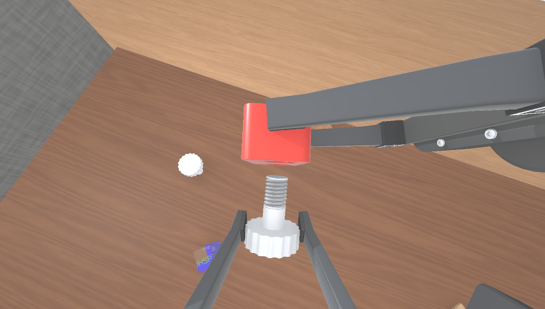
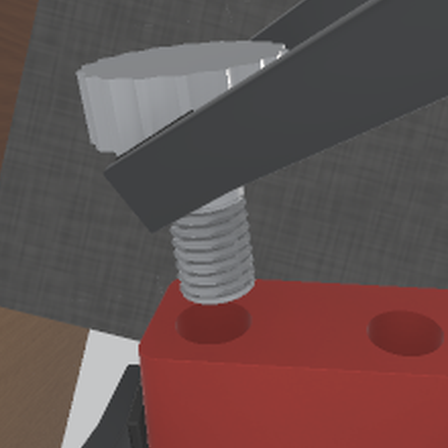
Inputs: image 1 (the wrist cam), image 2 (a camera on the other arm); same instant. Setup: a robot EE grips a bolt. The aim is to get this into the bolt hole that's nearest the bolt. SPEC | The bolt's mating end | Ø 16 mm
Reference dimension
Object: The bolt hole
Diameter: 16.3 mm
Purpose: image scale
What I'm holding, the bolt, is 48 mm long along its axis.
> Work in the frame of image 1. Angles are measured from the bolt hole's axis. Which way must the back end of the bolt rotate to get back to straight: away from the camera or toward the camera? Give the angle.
Toward the camera, 6°

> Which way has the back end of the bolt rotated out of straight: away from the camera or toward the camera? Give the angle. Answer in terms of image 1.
Away from the camera, 6°

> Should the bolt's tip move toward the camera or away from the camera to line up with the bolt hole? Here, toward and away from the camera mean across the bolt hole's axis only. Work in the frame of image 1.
Away

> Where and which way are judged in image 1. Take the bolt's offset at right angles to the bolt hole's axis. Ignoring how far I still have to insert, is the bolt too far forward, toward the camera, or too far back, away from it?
It's too far forward.

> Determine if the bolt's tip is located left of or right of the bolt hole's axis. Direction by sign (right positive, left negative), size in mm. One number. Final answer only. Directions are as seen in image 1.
-0.3

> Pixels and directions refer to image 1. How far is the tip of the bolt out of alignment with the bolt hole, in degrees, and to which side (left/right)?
3 degrees, right

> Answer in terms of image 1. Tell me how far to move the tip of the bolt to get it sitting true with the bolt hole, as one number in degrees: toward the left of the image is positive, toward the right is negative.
3°
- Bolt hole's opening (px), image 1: (278, 164)
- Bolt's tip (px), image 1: (277, 176)
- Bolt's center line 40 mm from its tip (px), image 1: (272, 233)
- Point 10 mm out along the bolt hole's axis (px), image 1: (277, 178)
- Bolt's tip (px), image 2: (218, 286)
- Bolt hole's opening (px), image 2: (213, 321)
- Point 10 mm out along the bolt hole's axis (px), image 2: (211, 281)
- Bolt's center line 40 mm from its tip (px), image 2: (190, 99)
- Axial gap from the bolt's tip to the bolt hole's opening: 8.6 mm
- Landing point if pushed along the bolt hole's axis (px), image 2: (220, 320)
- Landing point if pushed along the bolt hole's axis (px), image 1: (277, 164)

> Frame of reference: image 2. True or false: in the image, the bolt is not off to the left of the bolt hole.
True

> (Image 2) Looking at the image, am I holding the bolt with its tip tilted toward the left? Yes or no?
No

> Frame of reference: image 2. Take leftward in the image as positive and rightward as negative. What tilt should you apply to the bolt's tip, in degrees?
5°
